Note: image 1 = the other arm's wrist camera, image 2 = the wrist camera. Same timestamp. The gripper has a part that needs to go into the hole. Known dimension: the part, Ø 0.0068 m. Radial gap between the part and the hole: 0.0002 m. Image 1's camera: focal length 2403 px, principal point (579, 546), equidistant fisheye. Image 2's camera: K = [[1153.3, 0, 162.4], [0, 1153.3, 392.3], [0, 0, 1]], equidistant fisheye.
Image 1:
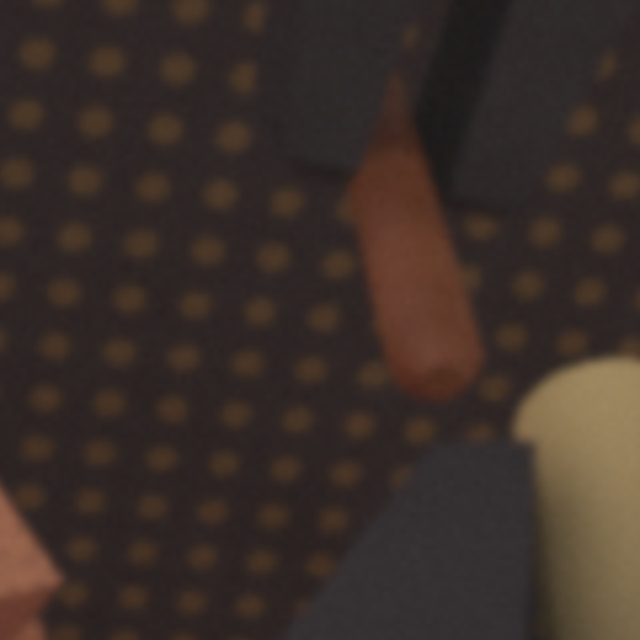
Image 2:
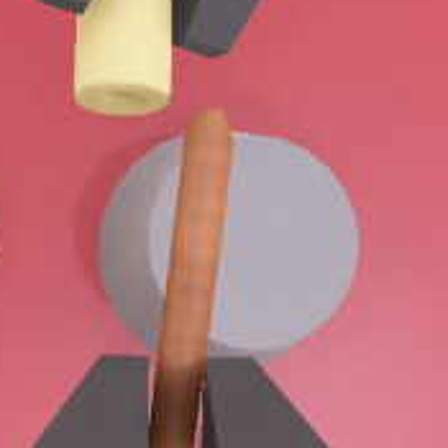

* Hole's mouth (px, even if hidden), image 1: (605, 419)
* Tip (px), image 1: (441, 382)
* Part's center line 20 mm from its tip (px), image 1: (410, 265)
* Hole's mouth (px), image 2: (121, 100)
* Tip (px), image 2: (213, 108)
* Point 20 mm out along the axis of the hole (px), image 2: (118, 242)
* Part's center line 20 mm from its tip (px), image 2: (195, 251)
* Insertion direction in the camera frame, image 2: [0.02, -0.99, 0.11]
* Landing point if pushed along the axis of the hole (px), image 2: (213, 103)
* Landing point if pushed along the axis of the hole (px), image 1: (442, 389)
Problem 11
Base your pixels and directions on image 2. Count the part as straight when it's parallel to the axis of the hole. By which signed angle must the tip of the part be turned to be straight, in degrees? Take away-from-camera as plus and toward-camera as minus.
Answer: +19.6°
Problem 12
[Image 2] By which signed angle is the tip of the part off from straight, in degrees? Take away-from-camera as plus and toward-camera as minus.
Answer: -19.6°
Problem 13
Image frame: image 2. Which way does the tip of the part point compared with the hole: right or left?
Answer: Right
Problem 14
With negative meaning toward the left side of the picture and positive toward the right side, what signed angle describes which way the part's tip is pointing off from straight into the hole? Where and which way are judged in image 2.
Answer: +5.9°
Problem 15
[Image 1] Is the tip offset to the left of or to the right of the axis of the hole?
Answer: Left
